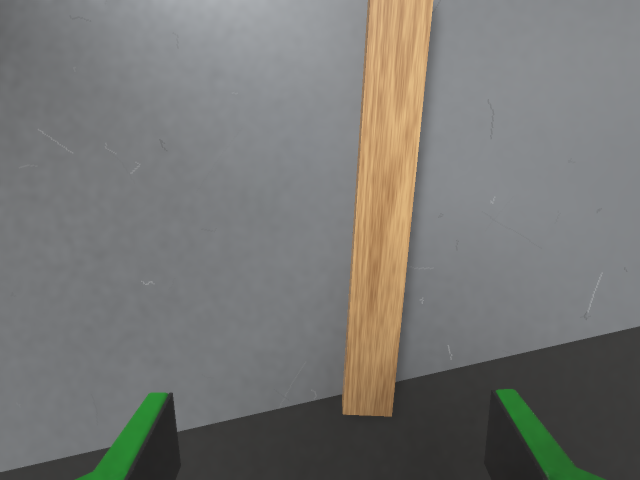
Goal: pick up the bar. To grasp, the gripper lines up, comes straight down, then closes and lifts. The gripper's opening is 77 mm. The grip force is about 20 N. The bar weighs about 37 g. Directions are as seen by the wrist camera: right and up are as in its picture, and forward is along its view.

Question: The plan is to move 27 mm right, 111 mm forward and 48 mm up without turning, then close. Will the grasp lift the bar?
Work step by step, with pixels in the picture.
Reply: Open fingertips: [301, 238] and [461, 236]
Their height above the table: 3 mm
Way in: clear.
The fingers overlap it by 9 mm from their tips.
Width at the pads: 25 mm
Once gripped, the pads press on it head-on.
Weight: about 37 g
Center of mass: [381, 225], 7 mm horizontally from the middle of where it's gripped
The pads can hold that.
Answer: Yes
